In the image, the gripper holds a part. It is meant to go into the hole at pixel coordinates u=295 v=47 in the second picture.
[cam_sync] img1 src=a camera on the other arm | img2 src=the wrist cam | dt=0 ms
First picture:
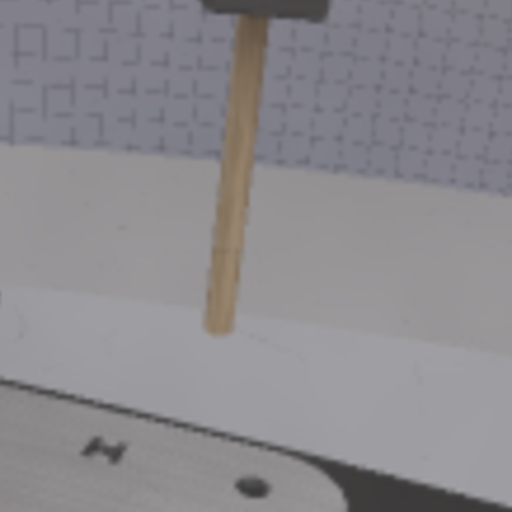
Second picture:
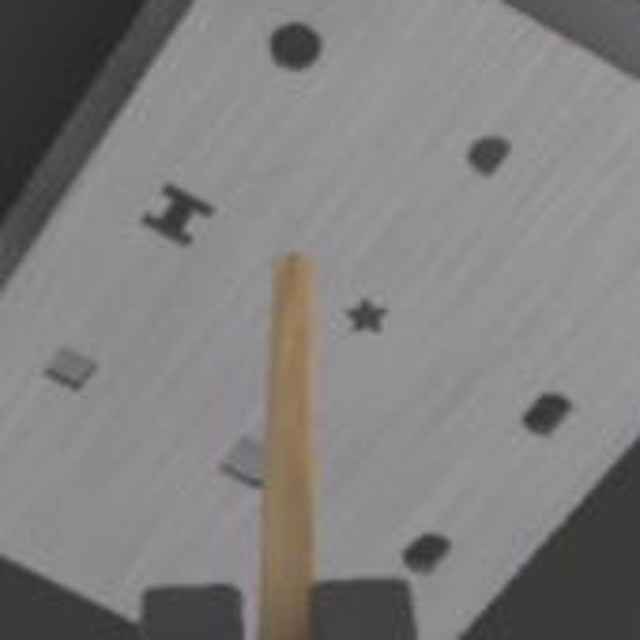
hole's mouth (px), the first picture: [253, 487]
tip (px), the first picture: [217, 328]
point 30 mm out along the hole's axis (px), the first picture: [278, 319]
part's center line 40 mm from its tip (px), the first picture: [248, 59]
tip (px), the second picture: [293, 270]
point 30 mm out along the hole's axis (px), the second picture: [291, 194]
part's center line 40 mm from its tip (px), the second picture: [287, 565]
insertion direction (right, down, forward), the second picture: [0.08, -0.43, 0.90]
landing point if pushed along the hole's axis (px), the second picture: [296, 122]
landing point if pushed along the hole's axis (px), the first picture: [198, 491]
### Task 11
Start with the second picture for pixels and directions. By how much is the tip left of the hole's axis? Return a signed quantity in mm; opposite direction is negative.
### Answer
0
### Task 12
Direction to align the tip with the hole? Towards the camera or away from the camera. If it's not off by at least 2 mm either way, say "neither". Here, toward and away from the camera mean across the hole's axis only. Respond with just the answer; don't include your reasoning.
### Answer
towards
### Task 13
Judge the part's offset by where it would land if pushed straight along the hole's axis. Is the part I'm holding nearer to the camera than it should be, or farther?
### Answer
It's farther than it should be.
